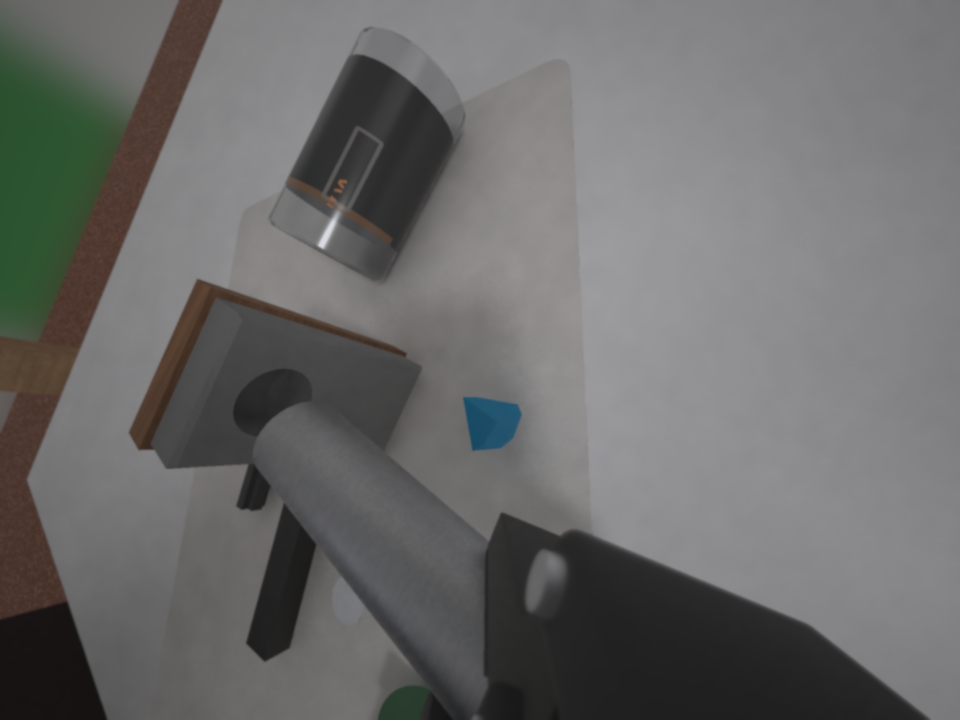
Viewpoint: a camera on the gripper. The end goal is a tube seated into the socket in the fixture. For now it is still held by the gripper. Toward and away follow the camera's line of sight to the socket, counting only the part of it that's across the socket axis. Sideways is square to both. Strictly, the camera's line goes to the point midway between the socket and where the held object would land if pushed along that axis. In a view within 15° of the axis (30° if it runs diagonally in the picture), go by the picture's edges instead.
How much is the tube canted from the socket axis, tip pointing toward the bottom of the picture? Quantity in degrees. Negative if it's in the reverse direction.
-2

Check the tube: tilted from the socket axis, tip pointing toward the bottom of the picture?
no

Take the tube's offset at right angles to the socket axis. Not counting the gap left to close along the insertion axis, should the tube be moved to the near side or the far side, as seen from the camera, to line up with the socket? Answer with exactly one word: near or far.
far

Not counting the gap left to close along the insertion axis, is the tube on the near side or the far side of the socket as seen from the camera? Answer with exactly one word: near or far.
near

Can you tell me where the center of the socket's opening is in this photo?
(276,403)

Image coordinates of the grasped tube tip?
(300,439)

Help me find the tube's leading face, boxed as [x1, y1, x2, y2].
[252, 401, 339, 476]

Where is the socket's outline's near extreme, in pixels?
(251,380)

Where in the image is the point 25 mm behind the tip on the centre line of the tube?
(346,487)

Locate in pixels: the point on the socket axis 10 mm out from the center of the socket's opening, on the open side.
(290,416)

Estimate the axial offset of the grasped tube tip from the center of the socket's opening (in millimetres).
25

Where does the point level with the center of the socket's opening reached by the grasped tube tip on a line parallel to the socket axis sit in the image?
(262,403)
